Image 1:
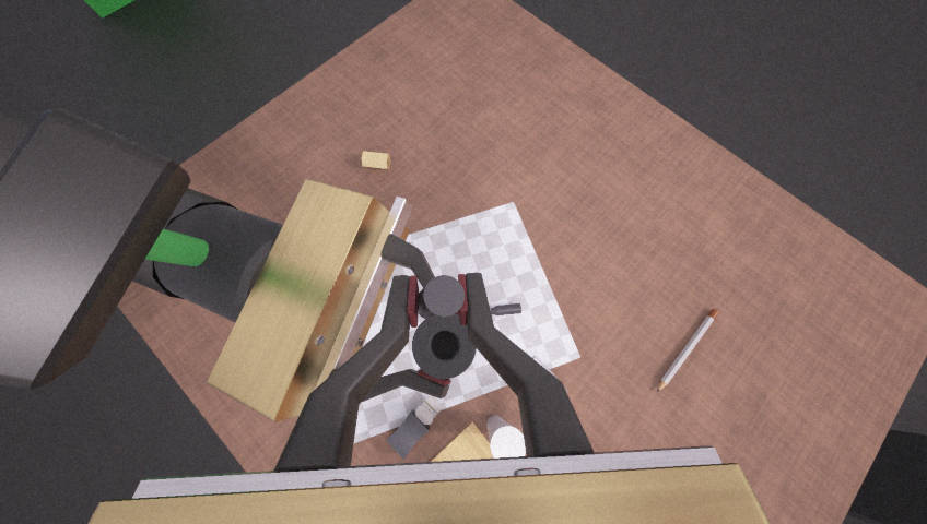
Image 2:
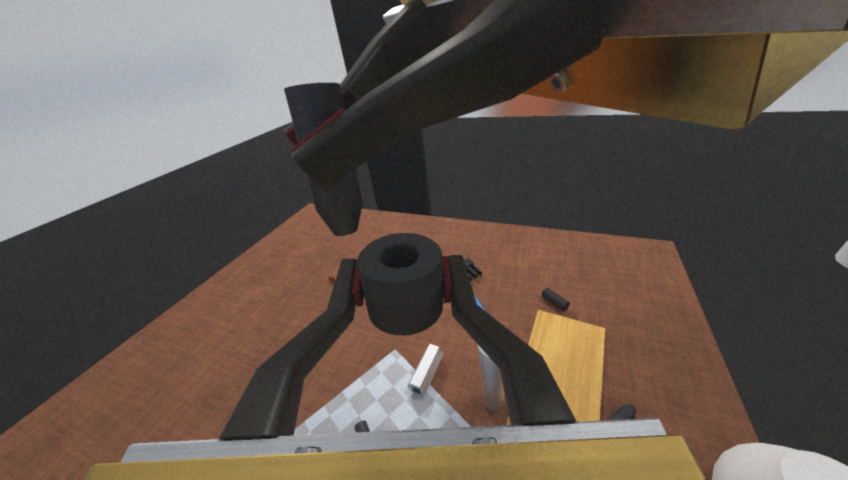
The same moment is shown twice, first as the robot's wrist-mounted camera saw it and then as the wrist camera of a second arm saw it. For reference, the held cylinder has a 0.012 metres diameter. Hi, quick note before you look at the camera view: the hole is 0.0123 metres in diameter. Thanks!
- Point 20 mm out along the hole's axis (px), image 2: (393, 199)
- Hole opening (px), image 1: (444, 345)
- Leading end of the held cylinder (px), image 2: (345, 231)
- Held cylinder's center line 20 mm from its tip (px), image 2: (328, 154)
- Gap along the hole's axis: 16.7 mm

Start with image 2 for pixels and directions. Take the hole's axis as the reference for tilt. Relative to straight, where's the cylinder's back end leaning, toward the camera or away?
It's leaning away from the camera.

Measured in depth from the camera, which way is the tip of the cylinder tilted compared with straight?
Toward the camera
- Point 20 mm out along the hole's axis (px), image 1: (442, 346)
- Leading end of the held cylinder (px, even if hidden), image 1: (428, 305)

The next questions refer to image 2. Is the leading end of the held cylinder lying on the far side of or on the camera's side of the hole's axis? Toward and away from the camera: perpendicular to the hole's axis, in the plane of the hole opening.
Camera's side
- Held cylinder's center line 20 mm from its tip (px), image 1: (436, 300)
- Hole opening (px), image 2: (399, 254)
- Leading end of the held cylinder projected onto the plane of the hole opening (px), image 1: (431, 308)
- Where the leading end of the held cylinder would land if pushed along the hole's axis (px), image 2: (356, 279)
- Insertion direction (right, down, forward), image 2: [0.05, 0.83, 0.55]
